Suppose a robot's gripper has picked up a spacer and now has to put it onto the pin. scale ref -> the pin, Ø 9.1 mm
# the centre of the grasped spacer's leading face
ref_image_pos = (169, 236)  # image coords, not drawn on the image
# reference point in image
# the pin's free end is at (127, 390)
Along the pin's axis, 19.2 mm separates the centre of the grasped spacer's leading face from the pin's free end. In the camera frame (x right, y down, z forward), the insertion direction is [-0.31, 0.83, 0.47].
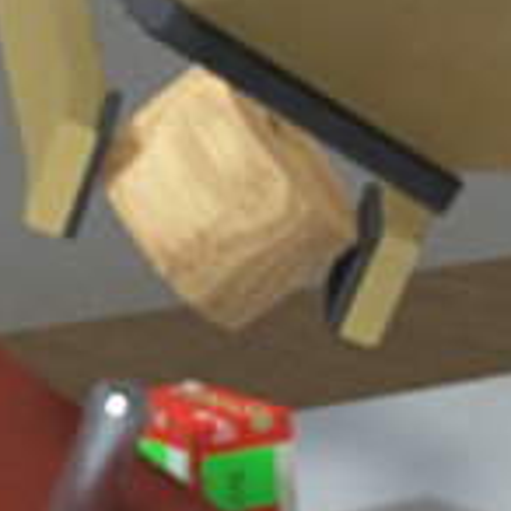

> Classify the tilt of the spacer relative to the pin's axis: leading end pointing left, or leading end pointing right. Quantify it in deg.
Left, 30°
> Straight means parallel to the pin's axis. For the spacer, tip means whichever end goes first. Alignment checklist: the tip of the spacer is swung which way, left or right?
left
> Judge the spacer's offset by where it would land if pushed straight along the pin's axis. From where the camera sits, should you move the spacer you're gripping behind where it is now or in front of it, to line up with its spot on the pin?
In front
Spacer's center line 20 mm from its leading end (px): (280, 151)
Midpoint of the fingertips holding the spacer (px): (220, 235)
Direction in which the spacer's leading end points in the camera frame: [-0.75, 0.57, 0.34]
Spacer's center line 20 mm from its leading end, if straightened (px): (218, 111)
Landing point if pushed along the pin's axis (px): (125, 348)
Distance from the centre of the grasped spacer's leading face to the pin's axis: 0.013 m
